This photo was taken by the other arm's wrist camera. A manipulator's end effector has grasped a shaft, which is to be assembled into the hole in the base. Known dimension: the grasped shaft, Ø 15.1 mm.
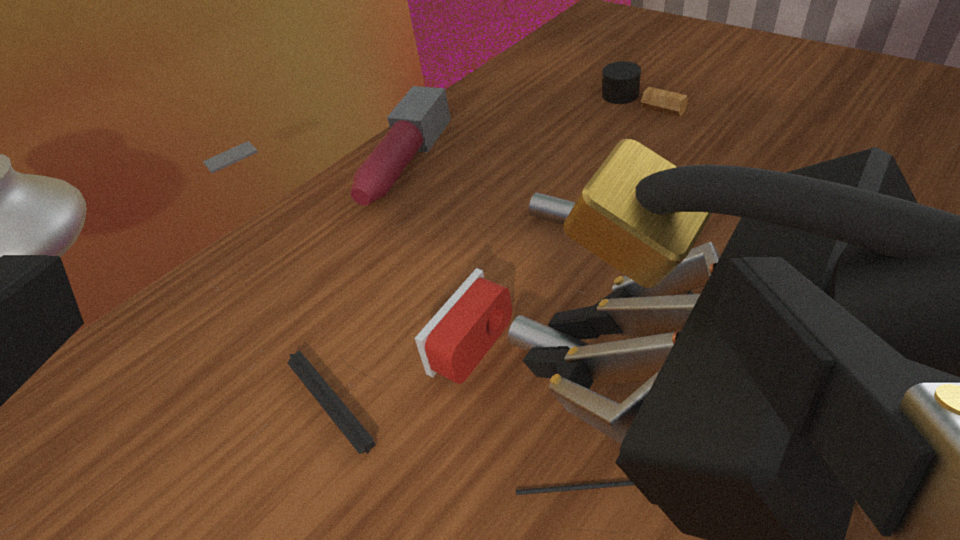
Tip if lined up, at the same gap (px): (518, 331)
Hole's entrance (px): (494, 320)
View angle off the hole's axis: 65°
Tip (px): (515, 329)
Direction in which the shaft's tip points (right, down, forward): [-0.83, -0.33, 0.46]
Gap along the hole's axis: 14.2 mm
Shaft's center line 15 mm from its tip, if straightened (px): (542, 341)
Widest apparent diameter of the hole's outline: 31 px
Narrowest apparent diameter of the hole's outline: 13 px
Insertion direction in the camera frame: [-0.82, -0.33, 0.47]
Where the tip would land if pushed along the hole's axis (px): (491, 318)

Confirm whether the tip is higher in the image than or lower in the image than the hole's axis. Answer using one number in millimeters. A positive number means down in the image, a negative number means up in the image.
-0.5

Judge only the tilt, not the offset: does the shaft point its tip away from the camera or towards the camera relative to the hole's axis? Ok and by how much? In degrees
0°
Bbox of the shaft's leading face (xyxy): [507, 315, 523, 343]

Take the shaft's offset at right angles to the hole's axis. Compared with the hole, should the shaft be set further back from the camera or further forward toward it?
Further back

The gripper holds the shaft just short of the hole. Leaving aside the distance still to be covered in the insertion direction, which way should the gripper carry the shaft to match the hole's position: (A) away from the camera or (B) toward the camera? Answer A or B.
A
